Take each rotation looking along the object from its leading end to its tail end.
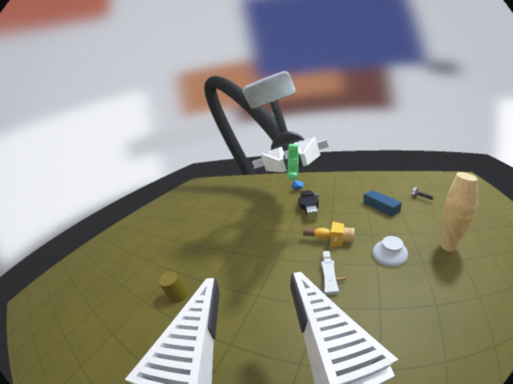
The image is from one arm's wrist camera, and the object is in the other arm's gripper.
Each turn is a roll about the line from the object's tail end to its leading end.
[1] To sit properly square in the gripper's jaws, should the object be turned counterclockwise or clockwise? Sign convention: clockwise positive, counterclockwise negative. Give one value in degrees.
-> -18
